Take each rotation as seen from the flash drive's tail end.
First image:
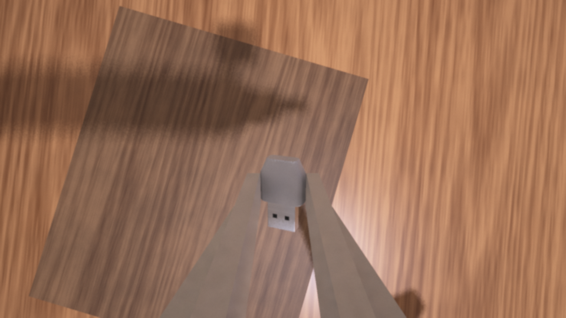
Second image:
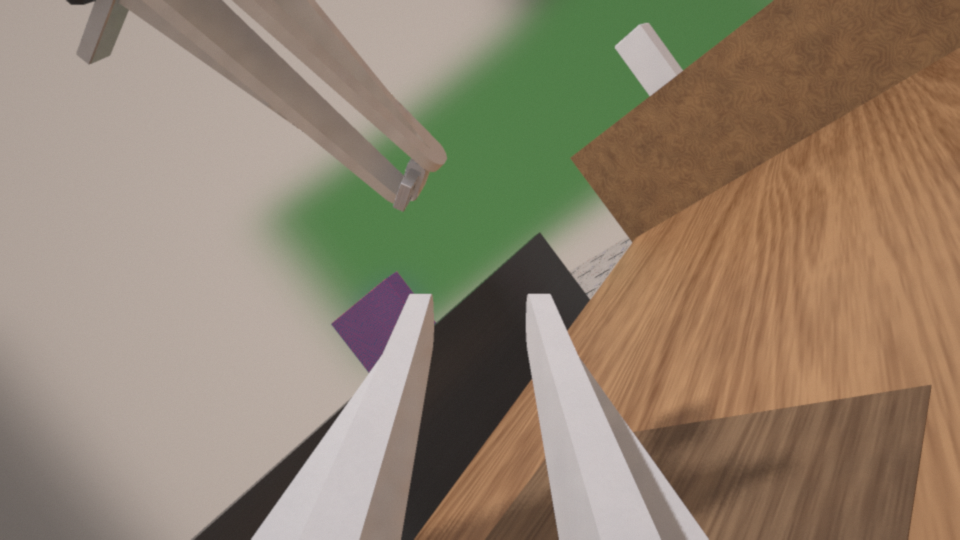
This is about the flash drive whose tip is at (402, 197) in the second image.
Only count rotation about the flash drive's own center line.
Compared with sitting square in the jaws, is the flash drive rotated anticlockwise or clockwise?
Clockwise
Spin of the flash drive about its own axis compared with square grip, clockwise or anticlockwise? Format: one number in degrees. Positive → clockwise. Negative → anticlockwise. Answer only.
23
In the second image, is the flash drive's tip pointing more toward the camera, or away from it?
Toward
